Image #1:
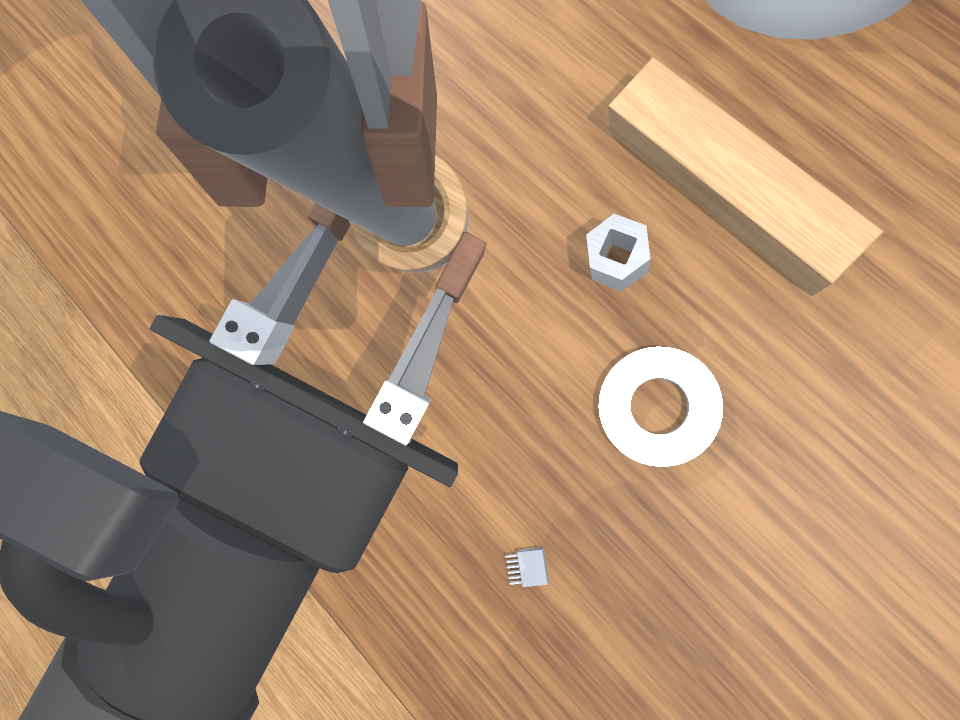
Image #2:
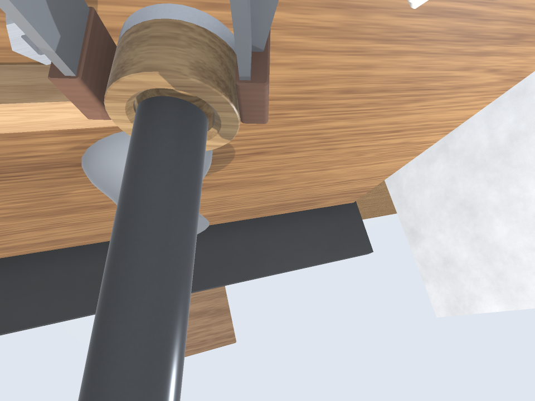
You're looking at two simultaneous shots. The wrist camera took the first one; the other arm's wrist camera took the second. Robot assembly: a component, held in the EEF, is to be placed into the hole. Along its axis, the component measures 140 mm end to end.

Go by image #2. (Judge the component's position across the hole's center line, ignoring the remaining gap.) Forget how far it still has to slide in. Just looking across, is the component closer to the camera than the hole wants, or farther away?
closer
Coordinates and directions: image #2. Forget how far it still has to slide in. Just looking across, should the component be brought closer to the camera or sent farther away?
farther away
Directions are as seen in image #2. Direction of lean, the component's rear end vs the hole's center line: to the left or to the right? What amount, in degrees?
0 degrees
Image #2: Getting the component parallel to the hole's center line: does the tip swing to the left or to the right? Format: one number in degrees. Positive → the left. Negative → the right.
0
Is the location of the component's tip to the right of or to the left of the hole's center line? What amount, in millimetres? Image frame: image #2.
Left, 0.5 mm
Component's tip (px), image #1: [404, 213]
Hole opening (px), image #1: [407, 209]
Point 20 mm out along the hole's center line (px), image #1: [398, 200]
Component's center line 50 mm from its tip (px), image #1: [377, 188]
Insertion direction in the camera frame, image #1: [0.02, -0.10, 0.99]
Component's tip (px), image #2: [172, 119]
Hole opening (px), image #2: [174, 119]
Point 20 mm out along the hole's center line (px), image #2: [166, 176]
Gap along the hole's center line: 0.9 mm
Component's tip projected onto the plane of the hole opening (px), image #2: [173, 116]
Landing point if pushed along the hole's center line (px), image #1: [404, 213]
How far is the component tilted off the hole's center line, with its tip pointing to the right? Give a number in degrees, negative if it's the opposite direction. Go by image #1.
0
